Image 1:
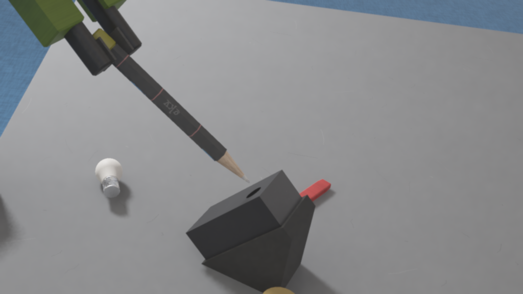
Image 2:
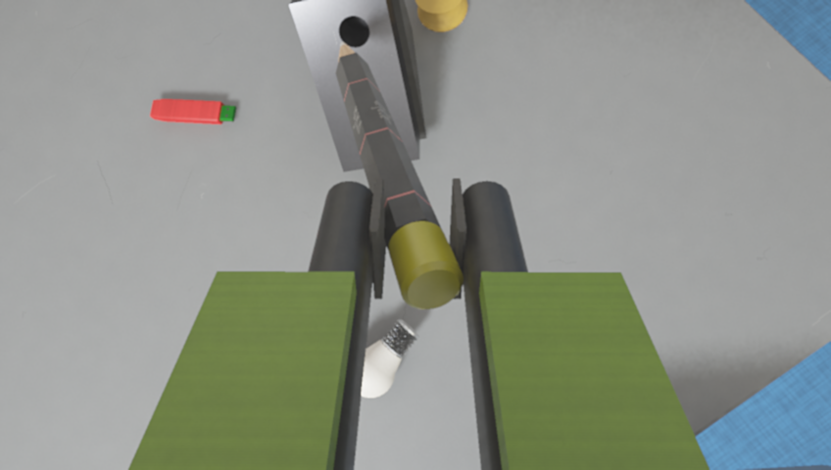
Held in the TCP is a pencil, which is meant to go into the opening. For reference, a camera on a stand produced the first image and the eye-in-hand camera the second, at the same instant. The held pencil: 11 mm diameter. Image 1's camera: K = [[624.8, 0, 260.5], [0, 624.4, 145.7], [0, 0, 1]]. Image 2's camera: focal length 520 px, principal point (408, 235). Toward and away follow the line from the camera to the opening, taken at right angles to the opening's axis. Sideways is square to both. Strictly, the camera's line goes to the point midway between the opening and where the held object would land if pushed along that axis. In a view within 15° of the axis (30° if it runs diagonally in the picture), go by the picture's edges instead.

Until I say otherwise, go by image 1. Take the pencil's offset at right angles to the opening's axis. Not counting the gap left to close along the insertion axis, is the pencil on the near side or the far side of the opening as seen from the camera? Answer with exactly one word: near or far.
far
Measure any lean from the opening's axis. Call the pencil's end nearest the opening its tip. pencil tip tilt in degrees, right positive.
10
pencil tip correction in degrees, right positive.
-10
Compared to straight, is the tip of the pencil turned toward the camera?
No
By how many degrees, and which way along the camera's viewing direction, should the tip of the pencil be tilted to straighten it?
9° toward the camera
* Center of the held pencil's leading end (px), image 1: (249, 182)
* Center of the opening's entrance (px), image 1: (253, 192)
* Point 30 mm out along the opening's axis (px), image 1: (226, 154)
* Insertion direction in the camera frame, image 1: [0.58, 0.81, 0.14]
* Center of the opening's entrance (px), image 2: (354, 32)
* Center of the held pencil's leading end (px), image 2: (342, 43)
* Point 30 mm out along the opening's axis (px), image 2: (345, 61)
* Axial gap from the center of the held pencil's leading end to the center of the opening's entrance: 6.1 mm
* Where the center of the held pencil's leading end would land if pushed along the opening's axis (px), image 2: (344, 38)
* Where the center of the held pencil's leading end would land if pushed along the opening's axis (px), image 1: (254, 190)
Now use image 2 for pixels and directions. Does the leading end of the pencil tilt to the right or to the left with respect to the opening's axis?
Left
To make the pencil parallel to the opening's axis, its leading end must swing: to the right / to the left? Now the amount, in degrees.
12° right
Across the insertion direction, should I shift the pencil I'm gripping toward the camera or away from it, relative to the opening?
I should shift it toward the camera.
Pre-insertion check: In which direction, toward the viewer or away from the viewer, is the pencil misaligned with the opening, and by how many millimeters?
Away from the viewer, 3.5 mm
